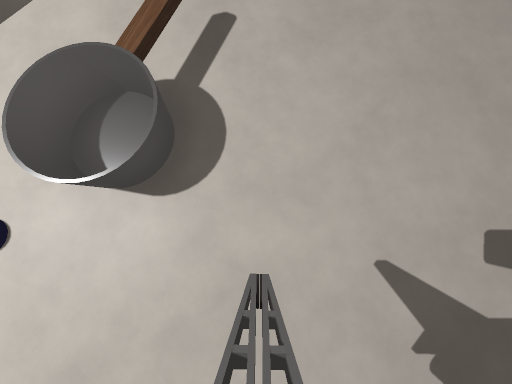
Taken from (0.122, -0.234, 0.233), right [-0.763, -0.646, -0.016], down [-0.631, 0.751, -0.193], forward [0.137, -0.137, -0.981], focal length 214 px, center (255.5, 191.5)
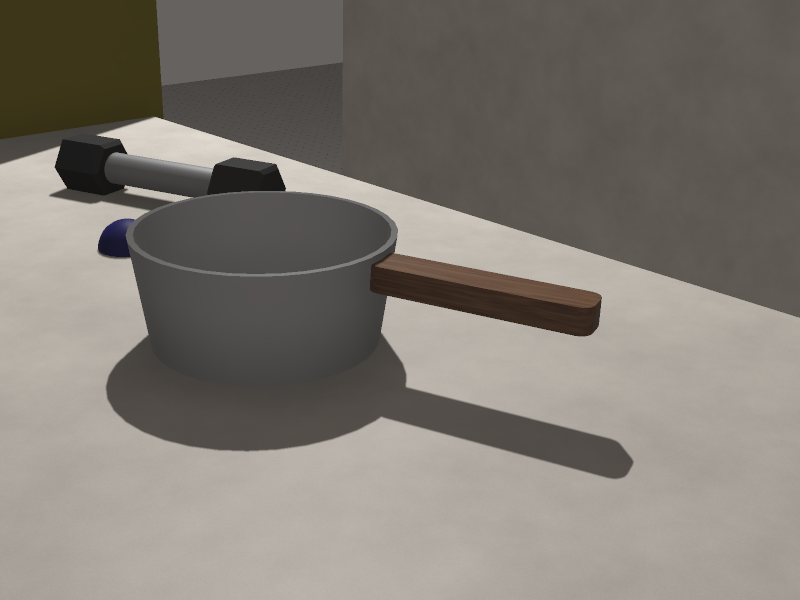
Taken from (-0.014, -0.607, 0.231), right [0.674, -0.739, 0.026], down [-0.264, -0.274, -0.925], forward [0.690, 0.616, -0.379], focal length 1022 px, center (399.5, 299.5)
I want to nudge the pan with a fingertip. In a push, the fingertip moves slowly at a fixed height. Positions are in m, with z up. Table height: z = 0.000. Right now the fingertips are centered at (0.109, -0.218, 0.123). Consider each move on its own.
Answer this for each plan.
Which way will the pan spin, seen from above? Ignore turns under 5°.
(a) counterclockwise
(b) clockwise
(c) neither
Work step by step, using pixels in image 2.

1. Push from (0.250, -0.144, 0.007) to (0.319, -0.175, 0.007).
Center of mass: (276, 298)
Path: (85, 320) to (222, 302)
Looking along the push, its line passes 0.042 m left of the center of mass.
Pushing on the left turns it clockwise.
Answer: b

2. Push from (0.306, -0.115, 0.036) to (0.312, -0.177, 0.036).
Center of mass: (276, 298)
Path: (136, 233) to (211, 257)
Looking along the push, its line passes 0.003 m right of the center of mass.
That leaves almost no lever to turn it.
Answer: c

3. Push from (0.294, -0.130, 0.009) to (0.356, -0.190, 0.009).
Center of mass: (276, 298)
Path: (137, 289) to (288, 290)
Looking along the push, its line passes 0.048 m left of the center of mass.
Pushing on the left turns it clockwise.
Answer: b

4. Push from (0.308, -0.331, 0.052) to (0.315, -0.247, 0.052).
Center of mass: (276, 298)
Path: (417, 311) to (303, 261)
Looking along the push, its line passes 0.002 m left of the center of mass.
That leaves almost no lever to turn it.
Answer: c

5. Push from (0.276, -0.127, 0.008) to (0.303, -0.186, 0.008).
Center of mass: (276, 298)
Path: (108, 297) to (210, 313)
The line of the push goes through the center of mass.
That leaves almost no lever to turn it.
Answer: c
